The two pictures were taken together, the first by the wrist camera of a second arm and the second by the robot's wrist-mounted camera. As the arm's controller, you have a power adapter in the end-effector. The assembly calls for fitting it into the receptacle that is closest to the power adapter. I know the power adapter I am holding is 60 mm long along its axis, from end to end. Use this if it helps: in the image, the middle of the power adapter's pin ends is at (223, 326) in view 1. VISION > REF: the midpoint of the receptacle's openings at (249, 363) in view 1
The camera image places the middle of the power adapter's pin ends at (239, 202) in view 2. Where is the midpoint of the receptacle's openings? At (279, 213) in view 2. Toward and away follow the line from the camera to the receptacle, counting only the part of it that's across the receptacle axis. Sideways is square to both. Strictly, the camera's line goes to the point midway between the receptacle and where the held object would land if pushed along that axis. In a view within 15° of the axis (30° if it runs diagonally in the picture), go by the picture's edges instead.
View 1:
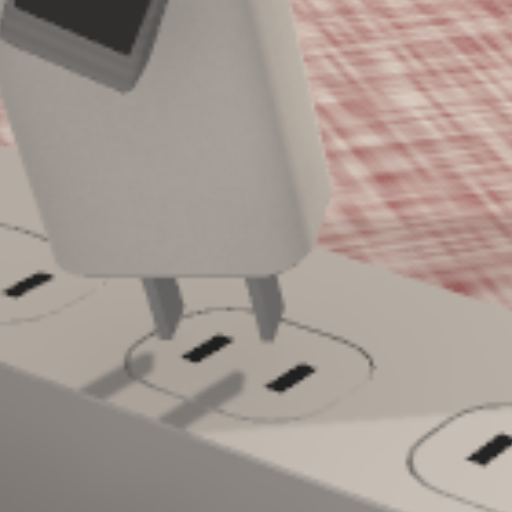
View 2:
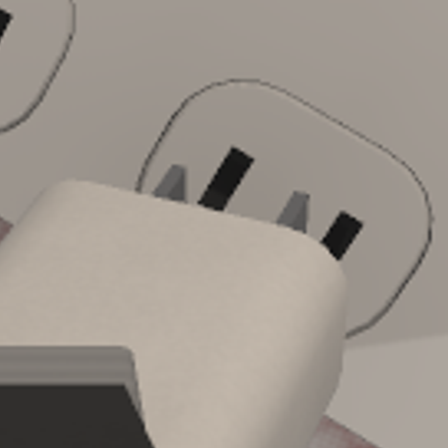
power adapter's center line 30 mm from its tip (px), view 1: (166, 123)
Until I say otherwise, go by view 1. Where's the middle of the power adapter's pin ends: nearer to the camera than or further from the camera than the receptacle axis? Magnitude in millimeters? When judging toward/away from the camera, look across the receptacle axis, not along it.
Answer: further, 2.8 mm
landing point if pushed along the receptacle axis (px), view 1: (224, 352)
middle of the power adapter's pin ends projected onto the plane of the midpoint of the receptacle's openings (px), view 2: (246, 190)
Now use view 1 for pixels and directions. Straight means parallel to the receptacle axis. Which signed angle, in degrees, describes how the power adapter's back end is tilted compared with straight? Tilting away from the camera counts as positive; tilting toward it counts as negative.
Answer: -11°
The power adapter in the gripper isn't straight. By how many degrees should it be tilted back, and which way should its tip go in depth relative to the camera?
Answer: 11°, tip toward the camera
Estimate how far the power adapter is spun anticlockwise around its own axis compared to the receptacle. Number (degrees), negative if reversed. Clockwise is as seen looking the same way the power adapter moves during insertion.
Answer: 23
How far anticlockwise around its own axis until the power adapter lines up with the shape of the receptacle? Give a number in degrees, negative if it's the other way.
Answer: -23
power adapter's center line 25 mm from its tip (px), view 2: (148, 347)
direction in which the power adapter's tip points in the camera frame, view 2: [0.46, -0.53, 0.71]
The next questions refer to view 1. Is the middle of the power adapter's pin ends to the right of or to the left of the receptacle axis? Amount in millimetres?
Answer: left, 2.9 mm
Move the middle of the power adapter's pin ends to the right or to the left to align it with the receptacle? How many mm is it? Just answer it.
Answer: right, 2.9 mm
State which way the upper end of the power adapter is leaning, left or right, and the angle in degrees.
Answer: Left, 10 degrees
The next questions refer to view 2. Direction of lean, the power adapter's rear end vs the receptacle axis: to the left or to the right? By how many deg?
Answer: left, 2°
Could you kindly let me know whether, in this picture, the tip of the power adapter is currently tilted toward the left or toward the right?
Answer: The tip is tilted toward the right.
